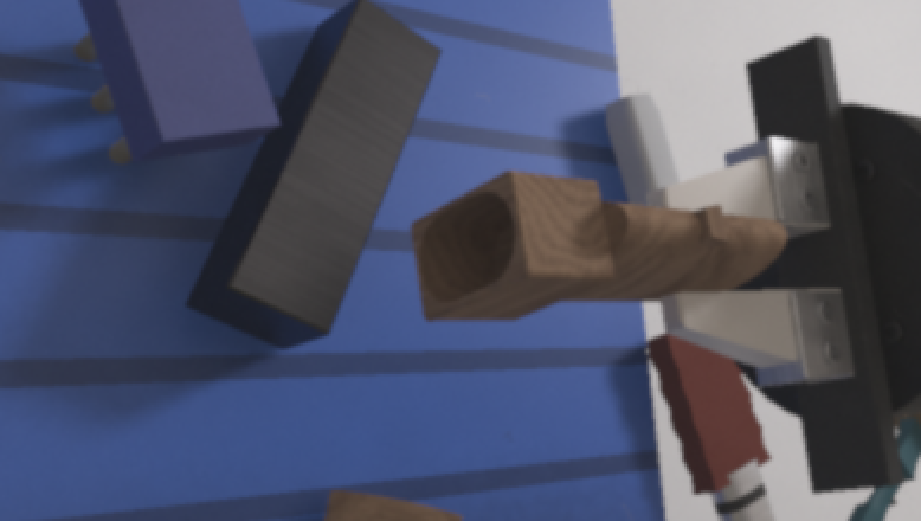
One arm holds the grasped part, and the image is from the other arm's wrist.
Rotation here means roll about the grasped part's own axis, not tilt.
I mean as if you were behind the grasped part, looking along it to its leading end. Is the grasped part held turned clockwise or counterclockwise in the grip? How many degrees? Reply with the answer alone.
5° clockwise
